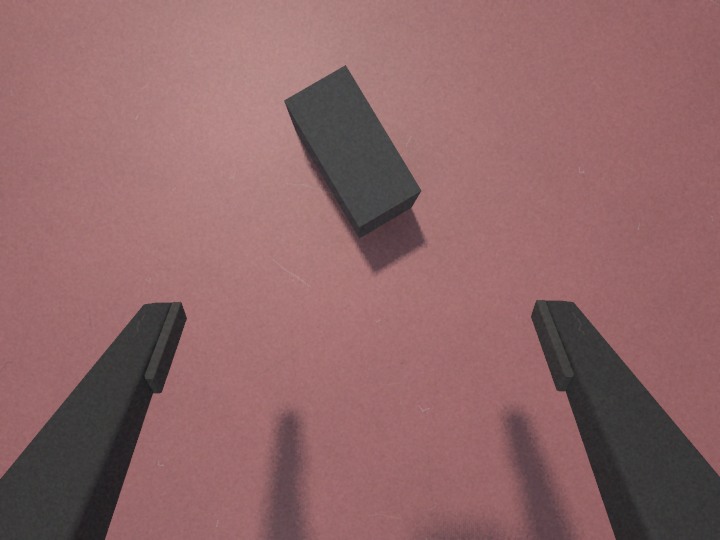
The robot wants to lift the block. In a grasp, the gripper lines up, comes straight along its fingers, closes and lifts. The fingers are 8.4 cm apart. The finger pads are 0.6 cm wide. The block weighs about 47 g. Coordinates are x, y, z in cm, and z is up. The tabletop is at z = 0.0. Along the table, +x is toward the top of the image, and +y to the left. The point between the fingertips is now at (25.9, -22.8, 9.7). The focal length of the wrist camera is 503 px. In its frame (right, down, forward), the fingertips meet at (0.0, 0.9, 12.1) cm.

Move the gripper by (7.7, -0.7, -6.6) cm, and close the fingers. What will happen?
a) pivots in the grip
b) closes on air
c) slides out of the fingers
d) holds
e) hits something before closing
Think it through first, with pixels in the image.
Open fingertips: (267, 102) and (488, 101)
Their height above the table: 3.1 cm
Way in: clear.
The fingers overlap it by 0.9 cm from their tips.
Width at the pads: 2.9 cm
Once gripped, the pads press on it about 15° from head-on.
Weight: about 47 g
Center of mass: (353, 158)
The pads can hold that.
Answer: d
